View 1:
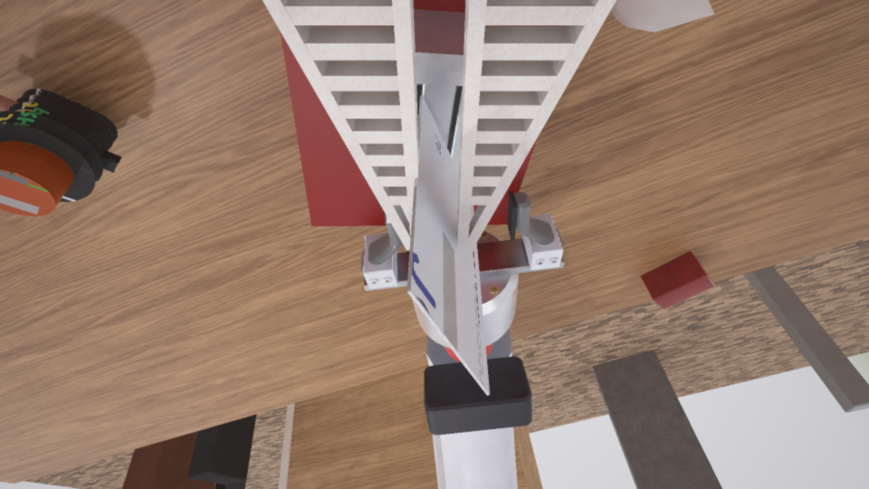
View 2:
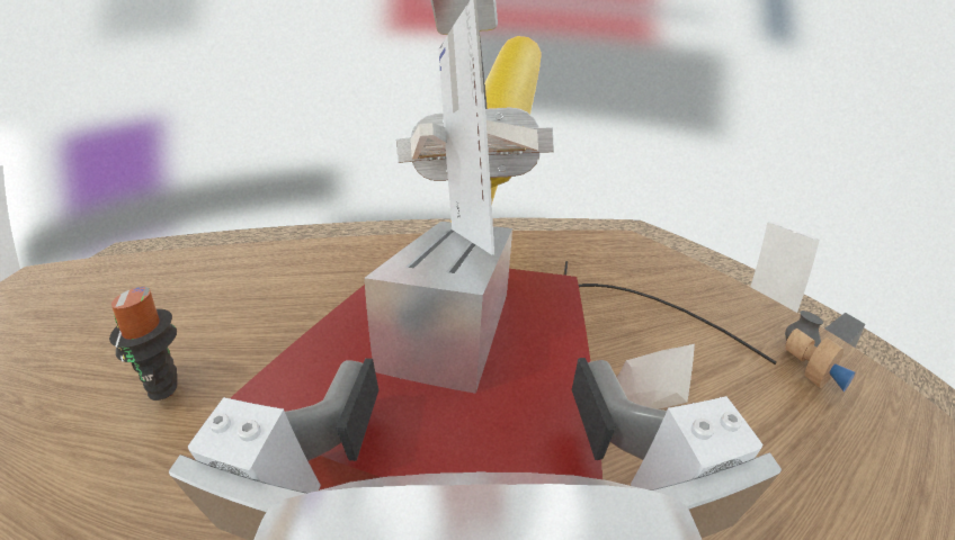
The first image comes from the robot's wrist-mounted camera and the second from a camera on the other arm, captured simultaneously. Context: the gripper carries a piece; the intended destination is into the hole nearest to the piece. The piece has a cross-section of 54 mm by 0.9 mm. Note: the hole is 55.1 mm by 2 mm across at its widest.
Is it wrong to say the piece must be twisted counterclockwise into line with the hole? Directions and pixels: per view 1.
Yes

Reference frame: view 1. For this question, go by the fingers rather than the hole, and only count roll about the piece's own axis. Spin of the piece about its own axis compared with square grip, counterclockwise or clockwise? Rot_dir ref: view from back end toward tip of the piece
Counterclockwise

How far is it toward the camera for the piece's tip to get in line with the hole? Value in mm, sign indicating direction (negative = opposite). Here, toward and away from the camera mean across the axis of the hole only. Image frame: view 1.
-0.5

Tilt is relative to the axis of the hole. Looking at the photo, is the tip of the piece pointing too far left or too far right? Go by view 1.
It's pointing too far right.

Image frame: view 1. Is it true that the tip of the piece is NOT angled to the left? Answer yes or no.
yes

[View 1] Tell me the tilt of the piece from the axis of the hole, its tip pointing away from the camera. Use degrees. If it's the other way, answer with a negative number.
+5

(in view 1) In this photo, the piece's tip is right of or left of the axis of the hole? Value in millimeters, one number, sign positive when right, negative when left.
-0.3

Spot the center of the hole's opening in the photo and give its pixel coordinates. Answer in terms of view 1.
(449, 151)

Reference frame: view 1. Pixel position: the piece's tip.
(449, 155)

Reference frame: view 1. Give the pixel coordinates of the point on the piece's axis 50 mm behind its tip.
(452, 247)

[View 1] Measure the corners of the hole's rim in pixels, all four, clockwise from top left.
(457, 88), (462, 88), (443, 201), (438, 201)

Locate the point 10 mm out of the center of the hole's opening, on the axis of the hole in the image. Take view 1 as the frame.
(453, 167)

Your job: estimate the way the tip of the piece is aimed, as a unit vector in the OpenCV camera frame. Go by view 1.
[0.00, -0.72, 0.70]

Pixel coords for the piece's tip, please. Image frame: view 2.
(469, 240)

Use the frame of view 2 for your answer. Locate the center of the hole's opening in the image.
(469, 247)

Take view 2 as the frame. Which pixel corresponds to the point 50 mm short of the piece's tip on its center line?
(459, 111)

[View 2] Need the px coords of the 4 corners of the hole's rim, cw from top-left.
(480, 231), (484, 231), (454, 272), (448, 271)

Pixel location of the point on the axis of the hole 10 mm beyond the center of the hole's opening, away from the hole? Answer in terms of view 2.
(470, 223)

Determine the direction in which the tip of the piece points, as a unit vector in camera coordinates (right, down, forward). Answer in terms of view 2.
[0.07, 0.96, 0.29]

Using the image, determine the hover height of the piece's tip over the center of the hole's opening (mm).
3.0 mm

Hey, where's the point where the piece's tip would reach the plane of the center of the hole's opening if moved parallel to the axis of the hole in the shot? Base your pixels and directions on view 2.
(469, 247)

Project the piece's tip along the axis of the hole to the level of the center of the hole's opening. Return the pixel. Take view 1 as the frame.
(448, 150)

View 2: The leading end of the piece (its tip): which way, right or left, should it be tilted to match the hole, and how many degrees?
Left, 7°
